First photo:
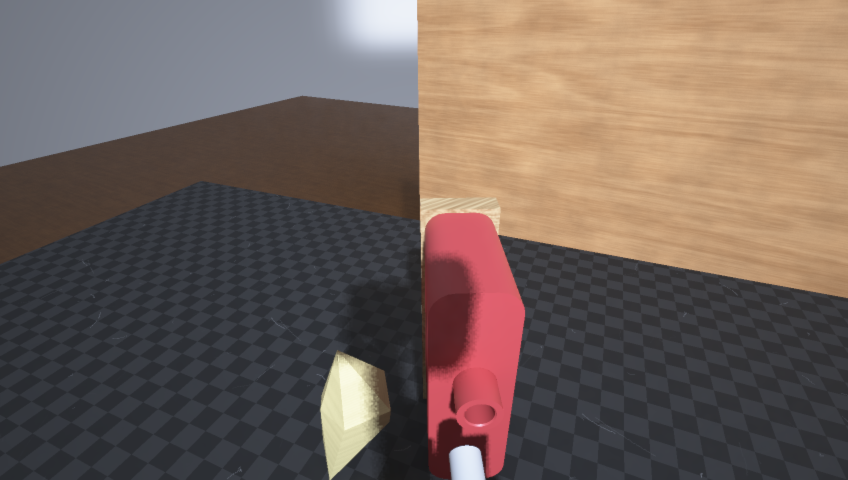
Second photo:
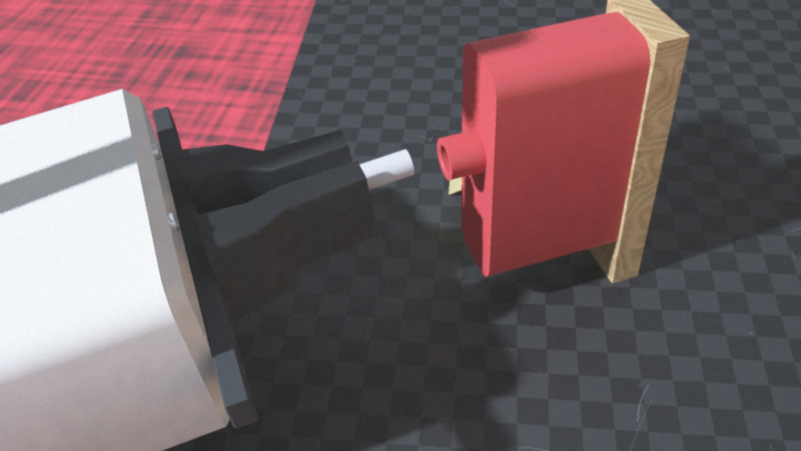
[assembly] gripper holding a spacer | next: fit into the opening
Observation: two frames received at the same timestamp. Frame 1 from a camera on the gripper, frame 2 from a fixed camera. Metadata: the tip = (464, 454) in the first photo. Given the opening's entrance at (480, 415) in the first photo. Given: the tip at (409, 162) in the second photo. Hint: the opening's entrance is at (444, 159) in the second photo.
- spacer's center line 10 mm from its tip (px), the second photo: (378, 172)
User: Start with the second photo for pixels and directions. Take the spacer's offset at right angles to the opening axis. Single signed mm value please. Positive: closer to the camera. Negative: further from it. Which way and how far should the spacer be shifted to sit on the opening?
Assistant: 5.1
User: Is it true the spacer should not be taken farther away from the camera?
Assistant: Yes
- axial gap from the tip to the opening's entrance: 9.5 mm
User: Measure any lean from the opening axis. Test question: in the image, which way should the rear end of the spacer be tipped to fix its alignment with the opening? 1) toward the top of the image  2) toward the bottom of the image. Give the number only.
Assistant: 1
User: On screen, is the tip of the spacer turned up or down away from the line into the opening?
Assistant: up
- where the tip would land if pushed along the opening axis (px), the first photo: (461, 421)
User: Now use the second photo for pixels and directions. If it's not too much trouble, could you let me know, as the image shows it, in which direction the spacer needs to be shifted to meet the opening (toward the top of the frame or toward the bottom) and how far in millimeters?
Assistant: Toward the bottom of the frame, 1.6 mm
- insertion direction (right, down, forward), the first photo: [-0.02, -0.49, 0.87]
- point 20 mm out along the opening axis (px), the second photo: (380, 174)
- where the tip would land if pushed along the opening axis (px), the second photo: (438, 155)
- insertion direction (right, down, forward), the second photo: [0.95, -0.24, 0.20]
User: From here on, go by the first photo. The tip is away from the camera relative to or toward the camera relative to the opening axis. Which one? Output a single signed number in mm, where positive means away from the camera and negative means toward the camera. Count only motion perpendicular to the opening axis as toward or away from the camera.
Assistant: 1.4
